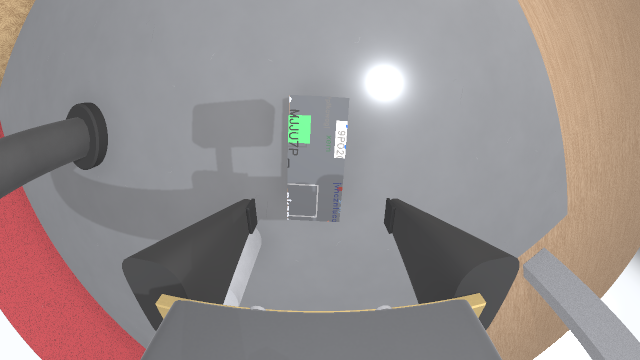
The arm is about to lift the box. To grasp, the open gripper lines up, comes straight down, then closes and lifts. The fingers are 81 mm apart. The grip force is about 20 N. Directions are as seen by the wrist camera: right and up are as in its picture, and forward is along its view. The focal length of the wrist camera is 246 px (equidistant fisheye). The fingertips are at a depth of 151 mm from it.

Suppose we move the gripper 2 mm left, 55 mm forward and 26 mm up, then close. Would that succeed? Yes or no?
No

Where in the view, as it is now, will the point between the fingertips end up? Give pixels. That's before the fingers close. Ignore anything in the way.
[317, 171]
